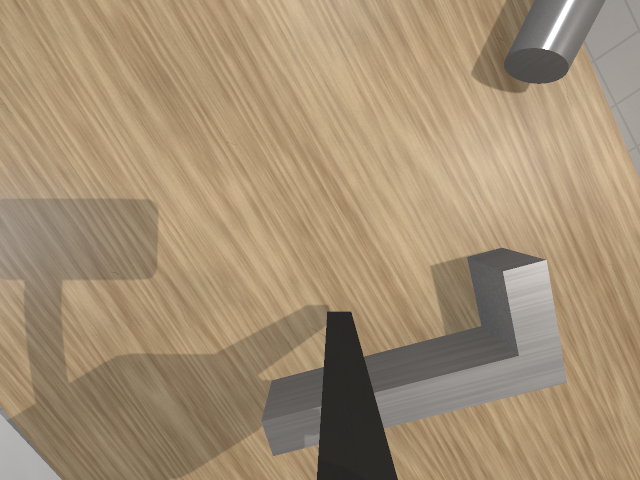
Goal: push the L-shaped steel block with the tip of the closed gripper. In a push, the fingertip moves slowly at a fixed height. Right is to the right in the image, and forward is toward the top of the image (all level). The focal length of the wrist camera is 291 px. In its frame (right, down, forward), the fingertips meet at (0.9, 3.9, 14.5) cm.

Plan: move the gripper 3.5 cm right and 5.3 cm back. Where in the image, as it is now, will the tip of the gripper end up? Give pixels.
(405, 414)

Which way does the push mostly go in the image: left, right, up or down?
down

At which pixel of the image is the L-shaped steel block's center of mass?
(426, 363)

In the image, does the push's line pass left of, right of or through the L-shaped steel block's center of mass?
Left of it

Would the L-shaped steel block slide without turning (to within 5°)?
No

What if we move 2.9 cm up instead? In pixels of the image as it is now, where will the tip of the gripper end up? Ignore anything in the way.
(343, 348)

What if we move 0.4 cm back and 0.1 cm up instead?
(338, 326)
